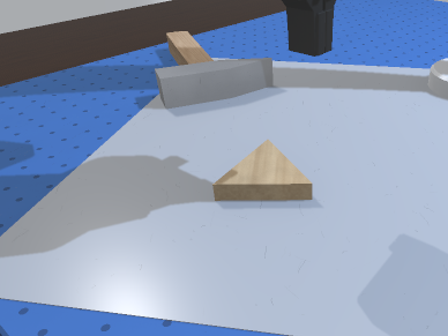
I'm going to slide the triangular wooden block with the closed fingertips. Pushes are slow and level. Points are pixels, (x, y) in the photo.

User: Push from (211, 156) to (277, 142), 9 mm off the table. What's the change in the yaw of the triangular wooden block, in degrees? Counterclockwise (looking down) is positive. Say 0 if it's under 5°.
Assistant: -21
